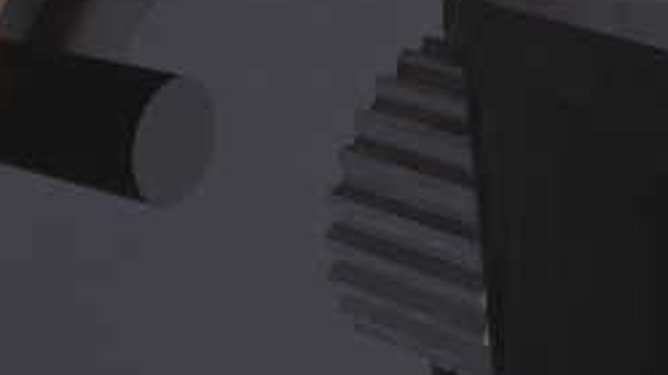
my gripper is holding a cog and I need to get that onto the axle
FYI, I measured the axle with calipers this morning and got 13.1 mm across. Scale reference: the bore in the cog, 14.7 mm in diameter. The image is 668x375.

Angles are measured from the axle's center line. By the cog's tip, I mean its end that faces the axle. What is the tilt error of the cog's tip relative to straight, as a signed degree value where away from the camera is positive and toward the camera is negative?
+3°

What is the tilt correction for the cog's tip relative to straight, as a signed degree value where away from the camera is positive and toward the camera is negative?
-3°

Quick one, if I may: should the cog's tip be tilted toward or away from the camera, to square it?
Toward

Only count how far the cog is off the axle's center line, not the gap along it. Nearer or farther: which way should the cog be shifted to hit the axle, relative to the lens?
Nearer

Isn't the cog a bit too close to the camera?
No

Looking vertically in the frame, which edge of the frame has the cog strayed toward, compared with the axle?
The top edge

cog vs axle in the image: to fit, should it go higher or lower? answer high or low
low

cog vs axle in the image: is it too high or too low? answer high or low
high

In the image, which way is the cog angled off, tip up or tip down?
Tip up

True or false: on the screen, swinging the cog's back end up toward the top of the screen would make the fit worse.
False

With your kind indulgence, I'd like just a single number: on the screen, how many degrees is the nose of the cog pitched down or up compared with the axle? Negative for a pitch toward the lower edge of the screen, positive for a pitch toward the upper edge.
+4°
